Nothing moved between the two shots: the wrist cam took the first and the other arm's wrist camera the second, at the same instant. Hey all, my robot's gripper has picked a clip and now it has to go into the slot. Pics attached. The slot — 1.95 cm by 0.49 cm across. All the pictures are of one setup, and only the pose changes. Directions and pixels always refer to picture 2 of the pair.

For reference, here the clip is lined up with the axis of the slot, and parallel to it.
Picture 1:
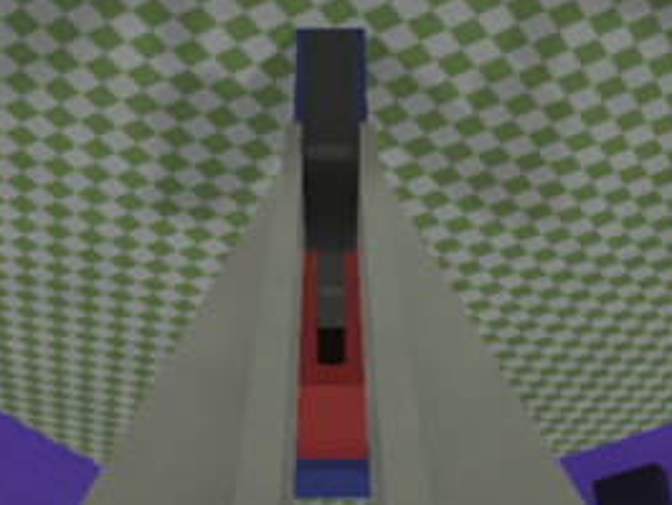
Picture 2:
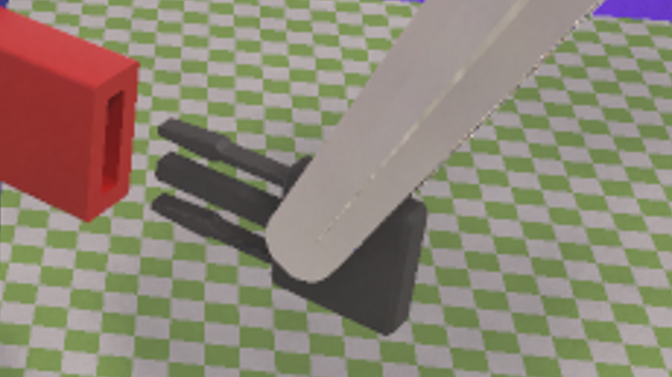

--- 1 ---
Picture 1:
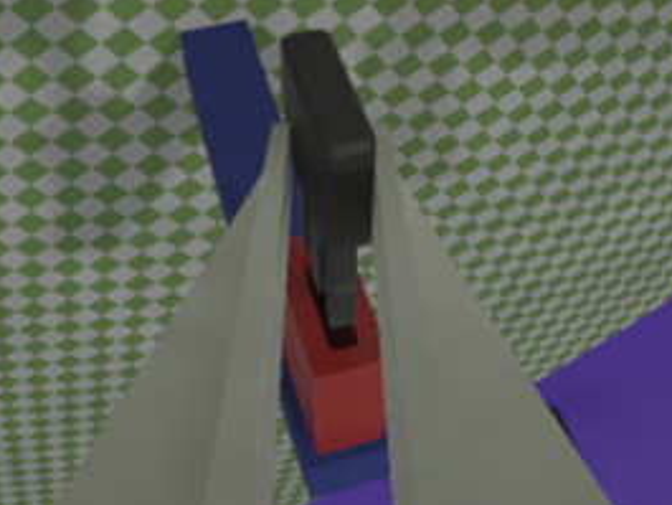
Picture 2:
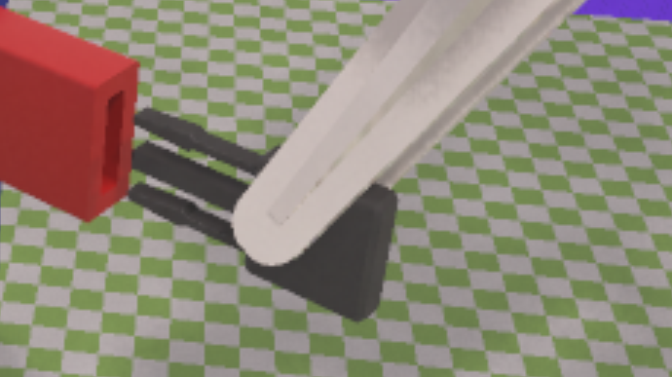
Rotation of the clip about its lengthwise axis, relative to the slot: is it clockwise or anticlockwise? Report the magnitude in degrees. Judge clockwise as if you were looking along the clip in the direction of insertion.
0 degrees

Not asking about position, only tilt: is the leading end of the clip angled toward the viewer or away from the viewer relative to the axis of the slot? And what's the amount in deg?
0 degrees

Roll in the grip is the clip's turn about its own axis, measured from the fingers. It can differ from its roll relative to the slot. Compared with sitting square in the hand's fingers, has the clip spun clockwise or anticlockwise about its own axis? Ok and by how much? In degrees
17 degrees anticlockwise

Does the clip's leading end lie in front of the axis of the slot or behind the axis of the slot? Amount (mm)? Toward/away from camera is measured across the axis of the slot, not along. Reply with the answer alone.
0.0 mm
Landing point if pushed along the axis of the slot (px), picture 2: [112, 142]
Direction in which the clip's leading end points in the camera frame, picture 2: [-0.75, -0.33, 0.57]
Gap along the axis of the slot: 5.0 mm

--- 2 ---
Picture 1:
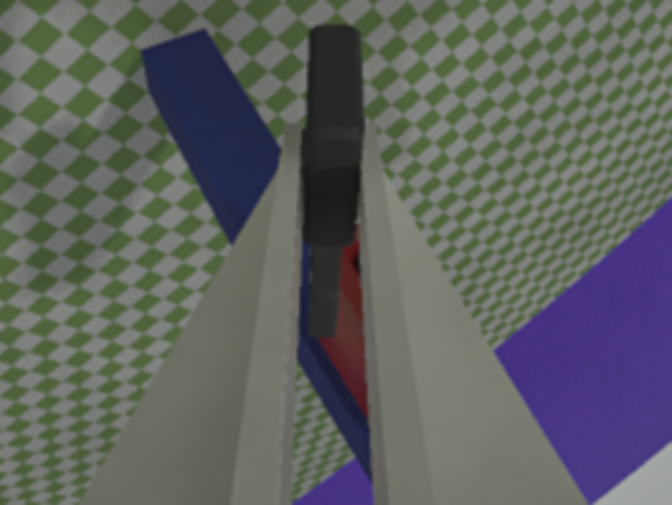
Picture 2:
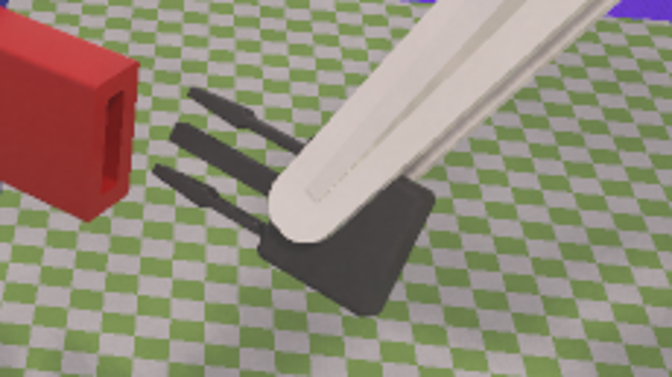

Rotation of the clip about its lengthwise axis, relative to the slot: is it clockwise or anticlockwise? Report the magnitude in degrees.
28 degrees clockwise

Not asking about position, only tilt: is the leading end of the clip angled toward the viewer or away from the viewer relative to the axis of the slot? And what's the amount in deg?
2 degrees away

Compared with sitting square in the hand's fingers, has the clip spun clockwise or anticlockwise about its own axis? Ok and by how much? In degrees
0 degrees

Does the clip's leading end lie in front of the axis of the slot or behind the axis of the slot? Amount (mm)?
9.2 mm behind
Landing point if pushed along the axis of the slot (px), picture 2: [149, 119]
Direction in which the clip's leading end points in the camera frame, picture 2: [-0.69, -0.42, 0.59]
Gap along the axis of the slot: 5.5 mm

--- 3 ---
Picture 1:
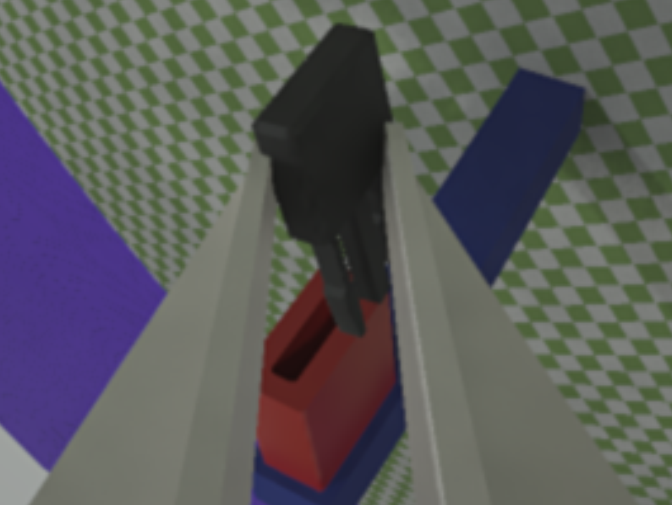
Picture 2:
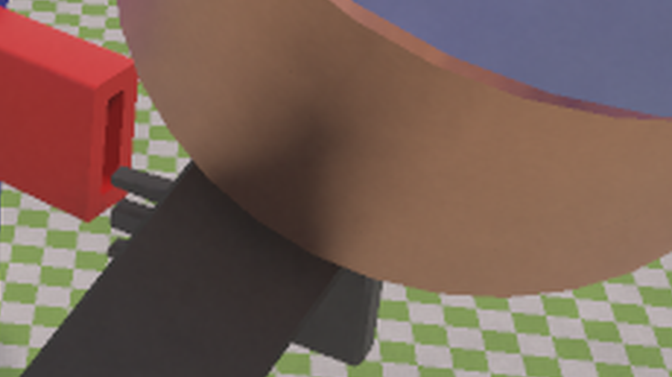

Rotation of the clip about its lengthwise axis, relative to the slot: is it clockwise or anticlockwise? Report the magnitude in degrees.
3 degrees anticlockwise

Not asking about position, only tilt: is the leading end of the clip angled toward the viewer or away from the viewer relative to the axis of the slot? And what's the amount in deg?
6 degrees toward

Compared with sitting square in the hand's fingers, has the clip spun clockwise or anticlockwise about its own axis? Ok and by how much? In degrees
29 degrees clockwise

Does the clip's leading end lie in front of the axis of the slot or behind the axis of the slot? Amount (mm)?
1.2 mm in front
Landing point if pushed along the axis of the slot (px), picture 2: [84, 197]
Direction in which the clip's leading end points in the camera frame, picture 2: [-0.83, -0.28, 0.48]
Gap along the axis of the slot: 6.3 mm

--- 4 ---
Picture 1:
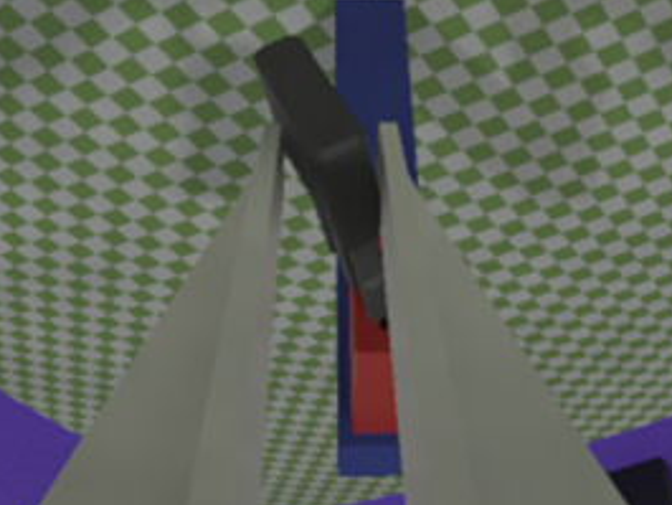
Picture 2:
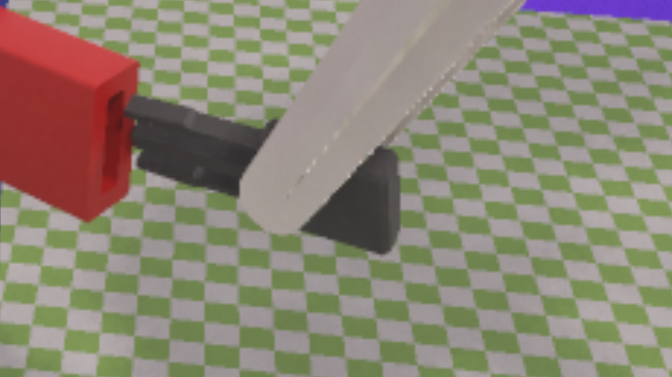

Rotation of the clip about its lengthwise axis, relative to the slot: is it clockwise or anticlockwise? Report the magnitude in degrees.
25 degrees anticlockwise

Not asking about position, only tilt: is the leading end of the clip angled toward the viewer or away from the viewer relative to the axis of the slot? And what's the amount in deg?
8 degrees toward

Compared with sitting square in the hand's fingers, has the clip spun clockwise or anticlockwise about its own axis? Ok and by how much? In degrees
25 degrees anticlockwise

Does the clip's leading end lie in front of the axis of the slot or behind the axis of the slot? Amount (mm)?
4.0 mm behind
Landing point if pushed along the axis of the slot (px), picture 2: [130, 129]
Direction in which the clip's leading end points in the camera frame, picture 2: [-0.85, -0.24, 0.46]
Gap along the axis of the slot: 0.9 mm
